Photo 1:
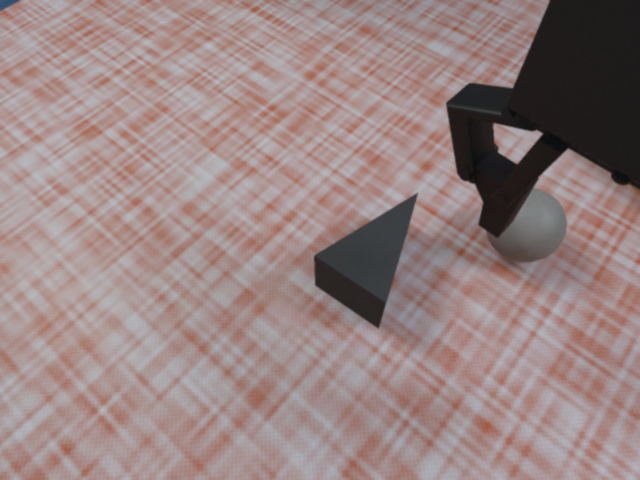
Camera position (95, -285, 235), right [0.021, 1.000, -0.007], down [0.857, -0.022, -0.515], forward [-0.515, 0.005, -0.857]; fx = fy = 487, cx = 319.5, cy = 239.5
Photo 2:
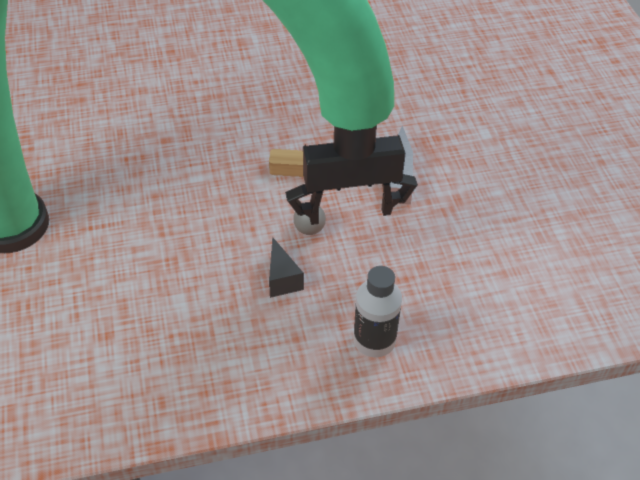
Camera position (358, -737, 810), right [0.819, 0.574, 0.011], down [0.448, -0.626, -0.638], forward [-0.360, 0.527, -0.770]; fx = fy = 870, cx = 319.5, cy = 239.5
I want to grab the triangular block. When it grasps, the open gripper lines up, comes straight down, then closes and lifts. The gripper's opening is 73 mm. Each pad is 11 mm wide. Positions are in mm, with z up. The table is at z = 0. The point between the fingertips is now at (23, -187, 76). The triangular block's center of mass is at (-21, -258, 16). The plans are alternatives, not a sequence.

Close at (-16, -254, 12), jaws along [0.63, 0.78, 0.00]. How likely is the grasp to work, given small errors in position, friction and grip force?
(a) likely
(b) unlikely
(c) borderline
a

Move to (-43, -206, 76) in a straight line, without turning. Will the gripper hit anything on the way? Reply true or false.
false

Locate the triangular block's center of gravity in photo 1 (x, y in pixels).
(370, 263)

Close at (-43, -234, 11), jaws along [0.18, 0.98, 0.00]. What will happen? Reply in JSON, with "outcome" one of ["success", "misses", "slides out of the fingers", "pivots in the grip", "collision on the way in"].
{"outcome": "collision on the way in"}

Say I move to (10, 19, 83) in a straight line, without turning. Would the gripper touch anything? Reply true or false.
false

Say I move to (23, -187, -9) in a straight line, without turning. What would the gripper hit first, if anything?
The table
